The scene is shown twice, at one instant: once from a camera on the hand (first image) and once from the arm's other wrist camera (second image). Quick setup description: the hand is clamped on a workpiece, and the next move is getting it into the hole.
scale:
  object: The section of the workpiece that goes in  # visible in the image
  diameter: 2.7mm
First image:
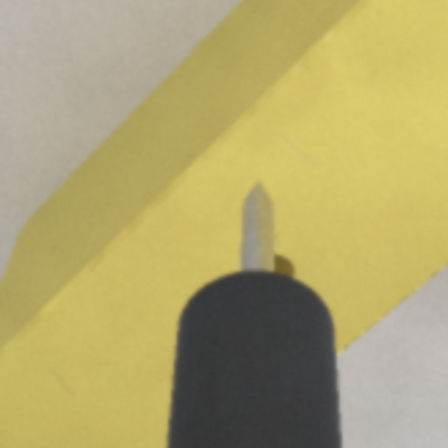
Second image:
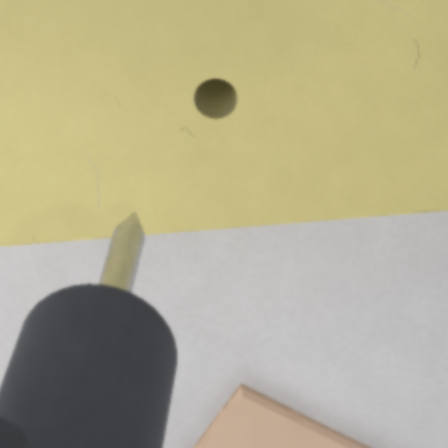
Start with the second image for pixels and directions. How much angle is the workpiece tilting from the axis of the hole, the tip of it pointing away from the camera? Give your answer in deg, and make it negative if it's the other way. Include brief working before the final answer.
If it were straight, the workpiece would be seen about 29° from end-on
It's seen about 28° from end-on
Its rear end leans 29 - 28 = 1° towards the camera, so its tip points away from the camera
Answer: 1
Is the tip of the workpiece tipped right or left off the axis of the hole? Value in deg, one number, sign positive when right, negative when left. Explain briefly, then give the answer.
Tip at [134, 214]
30 mm back along its center line: [81, 414]
If it were straight, that would be at [105, 426]
The difference has a component of 24.5 px left
At about 14.77 px/mm, that's 24.5 / 14.77 = 1.7 mm
Its rear end leans asin(1.7 / 30) = 3° that way, so its tip points right
Answer: 3
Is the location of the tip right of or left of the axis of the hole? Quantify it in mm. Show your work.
Tip at [134, 214], hole at [215, 98]
Gap along the axis ≈ 3.2 mm
Pushed straight in, it lands at [137, 196]
Its miss has a component of 68.6 px left
Scale that way ≈ 11.65 px/mm
Offset = 68.6 / 11.65 = 5.9 mm
Answer: 5.9 mm left
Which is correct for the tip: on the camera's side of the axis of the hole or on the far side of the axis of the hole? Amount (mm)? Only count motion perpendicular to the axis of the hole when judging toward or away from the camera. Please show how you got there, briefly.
The second image: tip at [134, 214], hole at [215, 98]
The first image: tip at [258, 182], hole at [275, 270]
Let g be the gap along the axis, d the offset away from the second image's camera, and s the offset to the right in the second image
s ≈ -5.9 mm
In the second image it looks 10.1 mm out along the axis: 0.41 g + 0.91 d + 0.05 s = 10.1
In the first image it looks -7.5 mm out along the axis: 0.57 g - 0.61 d + 0.54 s = -7.5
Solving: g = 3.1 mm, d = 10.0 mm
Answer: 10.0 mm to the far side
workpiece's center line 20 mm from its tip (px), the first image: [256, 316]
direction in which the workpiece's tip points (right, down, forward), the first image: [-0.09, -0.60, 0.80]
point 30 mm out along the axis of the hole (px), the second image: [207, 286]
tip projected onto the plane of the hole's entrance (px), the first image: [261, 163]
